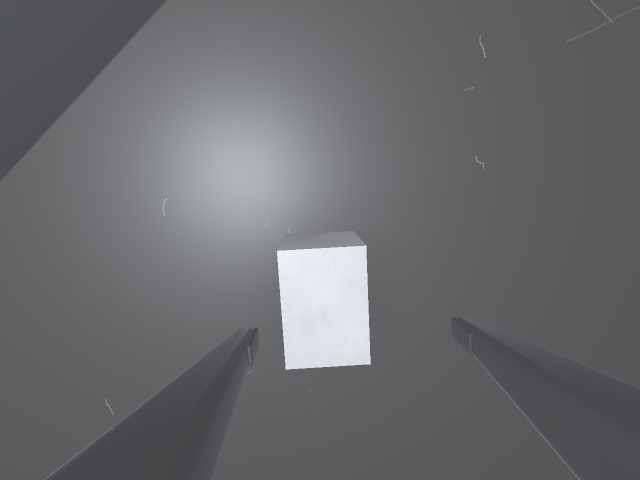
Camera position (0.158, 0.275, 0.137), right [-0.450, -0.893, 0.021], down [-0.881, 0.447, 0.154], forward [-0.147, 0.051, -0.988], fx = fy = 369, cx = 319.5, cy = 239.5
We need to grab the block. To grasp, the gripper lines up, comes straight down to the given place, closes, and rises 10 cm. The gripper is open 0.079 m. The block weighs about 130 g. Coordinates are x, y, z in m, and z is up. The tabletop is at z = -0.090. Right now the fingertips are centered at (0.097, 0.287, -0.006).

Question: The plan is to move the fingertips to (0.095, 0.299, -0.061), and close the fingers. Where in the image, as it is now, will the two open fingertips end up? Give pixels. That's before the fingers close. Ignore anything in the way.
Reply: (254, 308) and (396, 300)

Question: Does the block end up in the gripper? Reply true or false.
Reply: true

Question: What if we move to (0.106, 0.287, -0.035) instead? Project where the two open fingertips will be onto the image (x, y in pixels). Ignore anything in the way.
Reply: (258, 295) and (421, 287)

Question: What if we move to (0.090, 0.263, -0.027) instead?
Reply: (318, 308) and (488, 299)

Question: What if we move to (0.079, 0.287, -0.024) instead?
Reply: (281, 351) and (451, 342)

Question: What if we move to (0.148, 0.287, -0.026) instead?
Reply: (210, 219) and (388, 211)
